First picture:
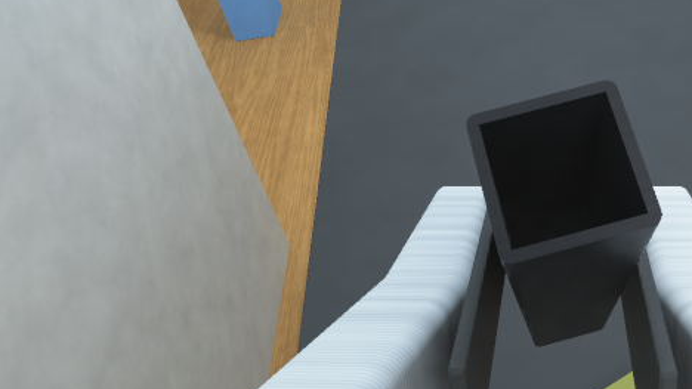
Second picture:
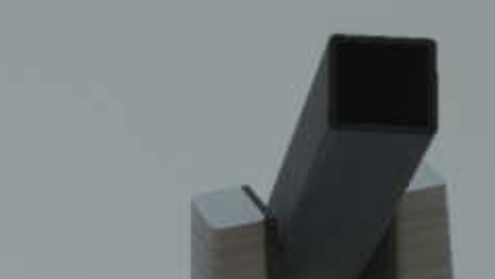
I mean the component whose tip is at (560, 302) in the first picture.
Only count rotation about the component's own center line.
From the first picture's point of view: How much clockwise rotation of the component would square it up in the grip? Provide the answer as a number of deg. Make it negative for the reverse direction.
16

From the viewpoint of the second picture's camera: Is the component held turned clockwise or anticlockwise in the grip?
Clockwise

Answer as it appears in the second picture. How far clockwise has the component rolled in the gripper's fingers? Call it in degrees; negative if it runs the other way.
16

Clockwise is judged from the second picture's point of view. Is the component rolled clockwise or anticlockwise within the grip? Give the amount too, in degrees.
16° clockwise

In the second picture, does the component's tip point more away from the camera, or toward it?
Toward

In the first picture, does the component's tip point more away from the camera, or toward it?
Away
